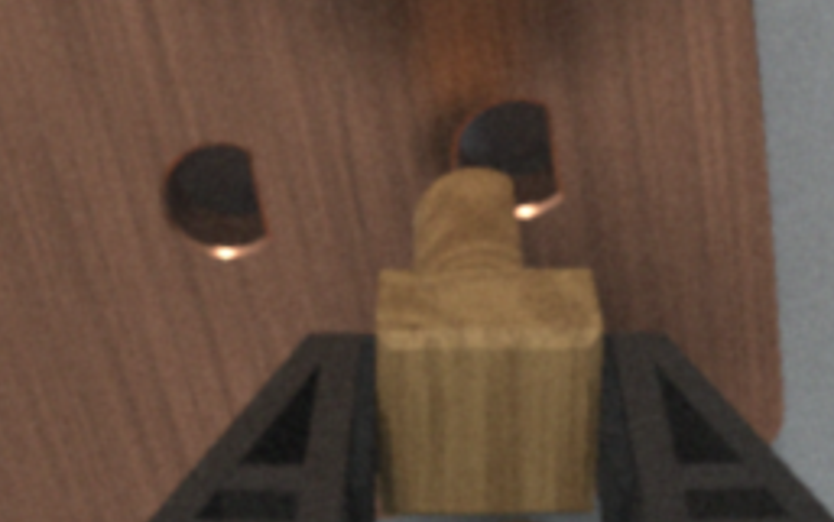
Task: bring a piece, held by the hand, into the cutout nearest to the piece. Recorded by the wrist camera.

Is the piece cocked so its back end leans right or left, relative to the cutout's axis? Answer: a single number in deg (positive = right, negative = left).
1

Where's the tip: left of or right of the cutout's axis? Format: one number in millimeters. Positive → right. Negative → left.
-4.2

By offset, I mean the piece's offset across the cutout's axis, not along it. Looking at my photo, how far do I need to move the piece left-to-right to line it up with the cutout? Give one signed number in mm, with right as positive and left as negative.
+4.2 mm

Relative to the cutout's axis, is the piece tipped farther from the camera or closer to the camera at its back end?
closer

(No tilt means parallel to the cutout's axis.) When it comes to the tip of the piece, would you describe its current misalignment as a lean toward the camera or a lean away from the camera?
Away

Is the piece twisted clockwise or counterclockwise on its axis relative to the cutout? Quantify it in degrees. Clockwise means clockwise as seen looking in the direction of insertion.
clockwise, 9°

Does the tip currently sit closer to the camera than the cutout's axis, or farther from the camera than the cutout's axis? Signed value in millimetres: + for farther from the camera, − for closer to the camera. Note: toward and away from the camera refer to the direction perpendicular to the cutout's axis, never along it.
2.6

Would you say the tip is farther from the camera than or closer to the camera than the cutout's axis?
farther

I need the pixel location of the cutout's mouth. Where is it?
(517, 157)

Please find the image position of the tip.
(475, 225)

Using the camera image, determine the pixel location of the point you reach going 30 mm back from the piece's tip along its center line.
(486, 391)

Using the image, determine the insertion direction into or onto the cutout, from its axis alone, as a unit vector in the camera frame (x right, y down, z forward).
[0.00, -0.43, 0.90]

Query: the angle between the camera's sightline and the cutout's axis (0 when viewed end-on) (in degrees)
27°

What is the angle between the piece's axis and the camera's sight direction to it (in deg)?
25°

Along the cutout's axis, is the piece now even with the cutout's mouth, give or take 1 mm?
no

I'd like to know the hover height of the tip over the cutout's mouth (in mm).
8.1 mm

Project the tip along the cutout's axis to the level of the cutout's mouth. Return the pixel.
(474, 184)

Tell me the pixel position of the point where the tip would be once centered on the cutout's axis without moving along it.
(520, 197)
